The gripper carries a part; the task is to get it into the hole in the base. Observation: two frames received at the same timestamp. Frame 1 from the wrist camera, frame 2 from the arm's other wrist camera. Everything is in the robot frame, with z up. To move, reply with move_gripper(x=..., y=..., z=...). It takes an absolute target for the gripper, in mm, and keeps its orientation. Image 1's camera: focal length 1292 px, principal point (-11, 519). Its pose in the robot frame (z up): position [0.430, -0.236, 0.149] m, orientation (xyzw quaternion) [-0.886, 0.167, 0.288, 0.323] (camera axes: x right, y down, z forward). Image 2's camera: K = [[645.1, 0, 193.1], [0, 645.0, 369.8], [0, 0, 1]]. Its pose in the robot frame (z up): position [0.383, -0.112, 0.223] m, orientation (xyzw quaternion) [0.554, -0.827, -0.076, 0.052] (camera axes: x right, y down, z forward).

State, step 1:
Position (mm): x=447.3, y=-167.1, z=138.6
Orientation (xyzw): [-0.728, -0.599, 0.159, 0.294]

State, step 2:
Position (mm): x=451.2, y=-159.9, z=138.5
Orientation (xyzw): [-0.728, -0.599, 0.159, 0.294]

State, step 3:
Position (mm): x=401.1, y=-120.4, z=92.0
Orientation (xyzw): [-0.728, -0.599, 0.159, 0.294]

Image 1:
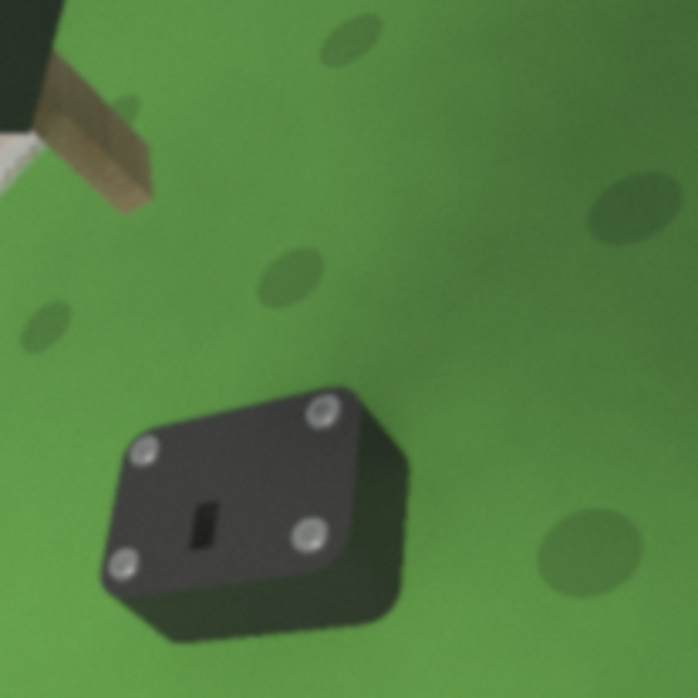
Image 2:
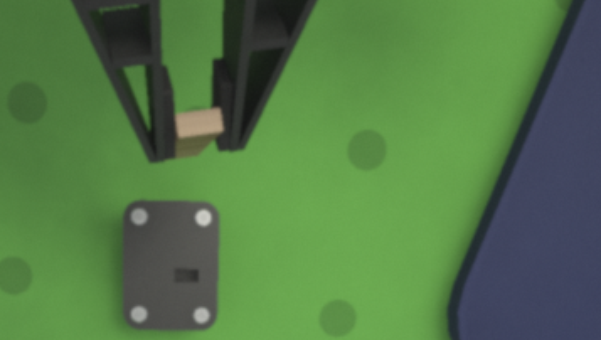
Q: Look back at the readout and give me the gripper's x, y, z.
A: x=401.1, y=-120.4, z=92.0
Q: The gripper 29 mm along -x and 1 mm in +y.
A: move_gripper(x=372.1, y=-119.4, z=92.0)
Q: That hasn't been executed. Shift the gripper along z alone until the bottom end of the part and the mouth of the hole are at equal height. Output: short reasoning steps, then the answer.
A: Now at x=401.1, y=-120.4, z=92.0
Move by x=0.0, y=0.0, z=-66.3
x: 401.1 + 0.0 = 401.1
y: -120.4 + 0.0 = -120.4
z: 92.0 - 66.3 = 25.7
Final answer: move_gripper(x=401.1, y=-120.4, z=25.7)
